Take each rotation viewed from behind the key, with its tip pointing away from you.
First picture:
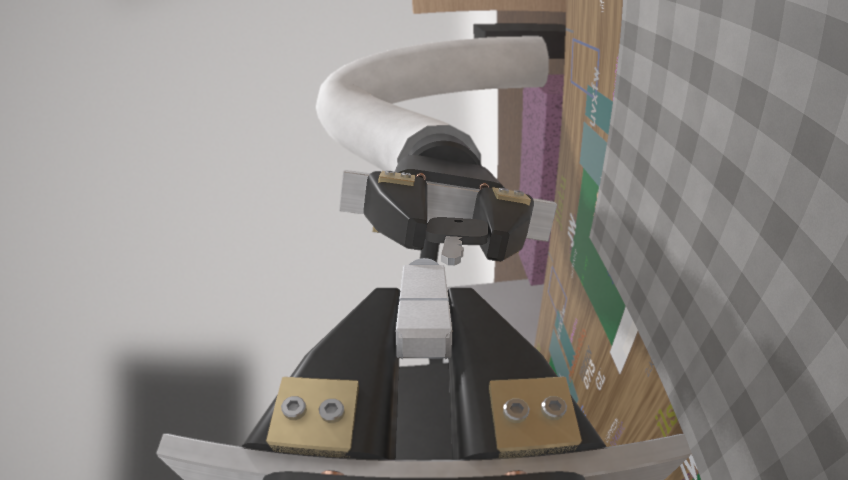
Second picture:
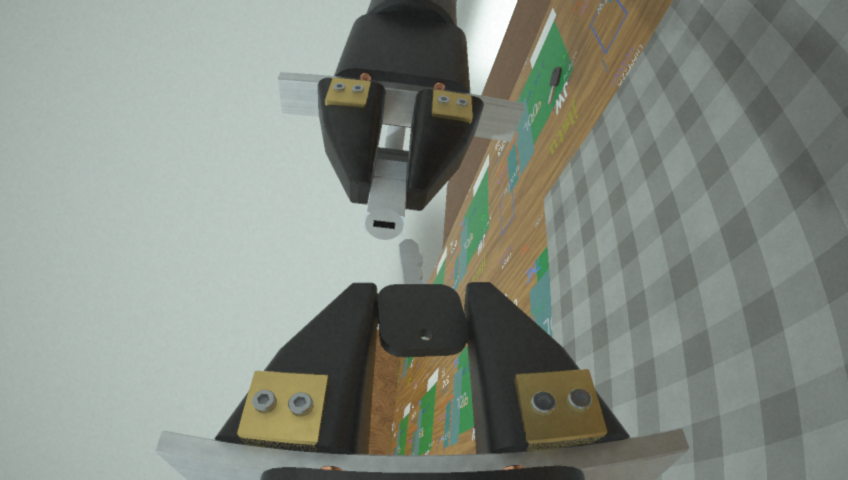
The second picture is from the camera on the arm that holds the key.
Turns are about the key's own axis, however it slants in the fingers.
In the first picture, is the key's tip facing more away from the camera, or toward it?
Toward
